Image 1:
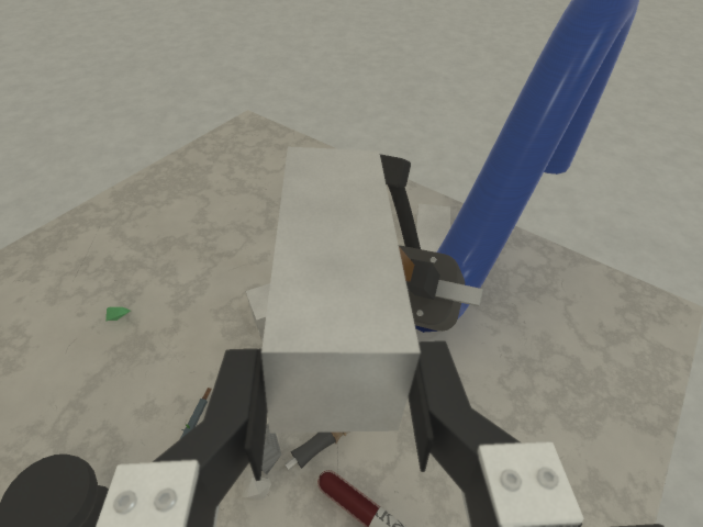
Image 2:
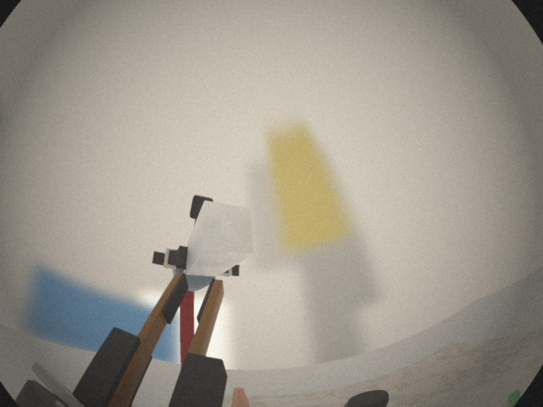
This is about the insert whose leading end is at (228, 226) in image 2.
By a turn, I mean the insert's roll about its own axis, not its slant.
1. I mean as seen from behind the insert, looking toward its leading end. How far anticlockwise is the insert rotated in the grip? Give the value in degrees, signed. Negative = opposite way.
-4.0
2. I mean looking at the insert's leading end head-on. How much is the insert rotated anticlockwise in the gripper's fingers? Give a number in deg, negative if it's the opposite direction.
+4.0
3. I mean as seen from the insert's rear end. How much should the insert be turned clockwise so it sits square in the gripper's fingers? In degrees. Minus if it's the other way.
-4.0
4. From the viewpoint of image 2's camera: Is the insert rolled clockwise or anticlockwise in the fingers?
anticlockwise
